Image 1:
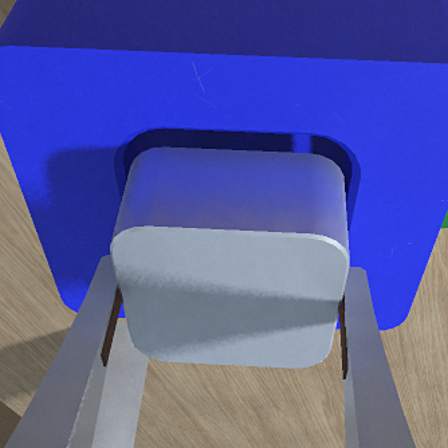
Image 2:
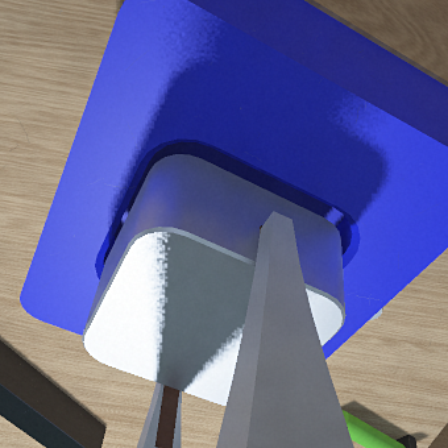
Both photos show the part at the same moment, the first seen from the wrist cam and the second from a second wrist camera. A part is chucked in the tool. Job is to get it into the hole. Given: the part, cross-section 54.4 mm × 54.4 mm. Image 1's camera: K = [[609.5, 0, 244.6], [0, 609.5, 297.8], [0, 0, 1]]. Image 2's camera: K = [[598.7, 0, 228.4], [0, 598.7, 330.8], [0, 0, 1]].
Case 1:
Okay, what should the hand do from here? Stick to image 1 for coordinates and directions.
It's lined up and straight, so slide it straight in.

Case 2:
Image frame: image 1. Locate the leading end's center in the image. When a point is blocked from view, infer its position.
[236, 227]

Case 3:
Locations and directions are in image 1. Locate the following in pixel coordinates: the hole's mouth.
[236, 223]

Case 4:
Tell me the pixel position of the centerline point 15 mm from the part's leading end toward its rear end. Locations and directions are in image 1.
[233, 268]

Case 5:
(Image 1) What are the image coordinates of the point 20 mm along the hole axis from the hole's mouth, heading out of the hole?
[231, 279]

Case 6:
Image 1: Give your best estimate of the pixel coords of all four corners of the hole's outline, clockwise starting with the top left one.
[115, 131], [359, 142], [329, 294], [143, 285]

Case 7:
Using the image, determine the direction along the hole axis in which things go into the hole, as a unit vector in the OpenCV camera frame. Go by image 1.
[0.05, -0.79, 0.62]

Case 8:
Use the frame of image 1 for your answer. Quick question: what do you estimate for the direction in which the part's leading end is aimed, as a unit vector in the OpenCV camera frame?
[0.05, -0.79, 0.61]

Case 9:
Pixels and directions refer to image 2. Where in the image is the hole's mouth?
[221, 258]

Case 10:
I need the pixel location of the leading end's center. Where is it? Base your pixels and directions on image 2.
[217, 257]

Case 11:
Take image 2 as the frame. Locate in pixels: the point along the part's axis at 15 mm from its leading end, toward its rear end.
[212, 296]

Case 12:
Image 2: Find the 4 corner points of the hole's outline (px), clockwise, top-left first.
[164, 130], [370, 230], [261, 348], [91, 282]

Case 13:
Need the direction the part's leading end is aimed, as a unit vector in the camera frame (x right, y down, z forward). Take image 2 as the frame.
[0.08, -0.76, 0.65]

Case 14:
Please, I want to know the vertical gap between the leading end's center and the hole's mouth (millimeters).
0

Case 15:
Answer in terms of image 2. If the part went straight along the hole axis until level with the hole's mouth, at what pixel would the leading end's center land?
[217, 256]

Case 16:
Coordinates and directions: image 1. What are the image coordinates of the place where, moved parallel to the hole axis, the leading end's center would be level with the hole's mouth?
[236, 227]
